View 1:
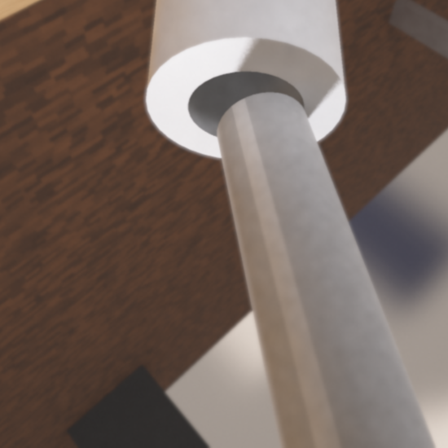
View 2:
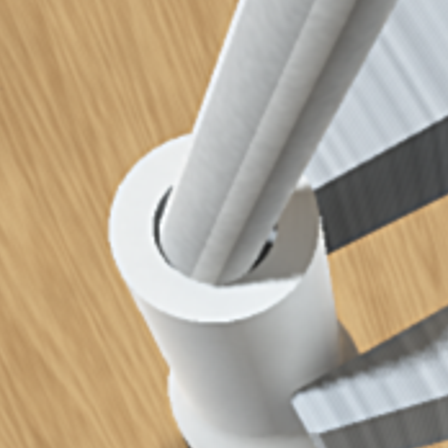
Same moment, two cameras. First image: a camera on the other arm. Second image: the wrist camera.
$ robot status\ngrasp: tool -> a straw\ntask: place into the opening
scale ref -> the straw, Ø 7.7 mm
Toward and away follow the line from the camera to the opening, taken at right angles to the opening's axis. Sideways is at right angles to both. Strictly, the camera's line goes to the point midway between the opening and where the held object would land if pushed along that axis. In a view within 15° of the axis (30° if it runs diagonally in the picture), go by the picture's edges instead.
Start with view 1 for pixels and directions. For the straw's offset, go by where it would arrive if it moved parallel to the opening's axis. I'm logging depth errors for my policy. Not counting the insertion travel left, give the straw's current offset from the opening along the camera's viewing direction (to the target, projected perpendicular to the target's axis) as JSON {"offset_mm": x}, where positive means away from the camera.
{"offset_mm": 1}

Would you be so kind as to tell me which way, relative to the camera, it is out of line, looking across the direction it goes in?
Away from the camera

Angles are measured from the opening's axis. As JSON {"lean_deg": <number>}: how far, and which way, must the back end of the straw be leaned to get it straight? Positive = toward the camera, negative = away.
{"lean_deg": -14}

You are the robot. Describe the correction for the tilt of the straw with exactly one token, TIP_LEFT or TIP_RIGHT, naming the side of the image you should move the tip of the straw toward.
TIP_RIGHT

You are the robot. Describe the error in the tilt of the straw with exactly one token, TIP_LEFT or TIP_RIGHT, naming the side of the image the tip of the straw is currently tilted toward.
TIP_LEFT

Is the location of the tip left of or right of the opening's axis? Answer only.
Right

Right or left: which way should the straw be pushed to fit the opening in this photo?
It should be pushed to the left.
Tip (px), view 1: [262, 130]
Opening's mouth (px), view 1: [245, 110]
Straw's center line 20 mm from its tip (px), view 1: [330, 362]
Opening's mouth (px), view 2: [215, 224]
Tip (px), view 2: [209, 237]
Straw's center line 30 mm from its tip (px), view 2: [292, 54]
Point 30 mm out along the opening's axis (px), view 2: [143, 8]
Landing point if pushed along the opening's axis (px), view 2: [212, 244]
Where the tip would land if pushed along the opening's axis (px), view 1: [262, 117]

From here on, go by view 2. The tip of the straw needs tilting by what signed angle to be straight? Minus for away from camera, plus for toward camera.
+8°
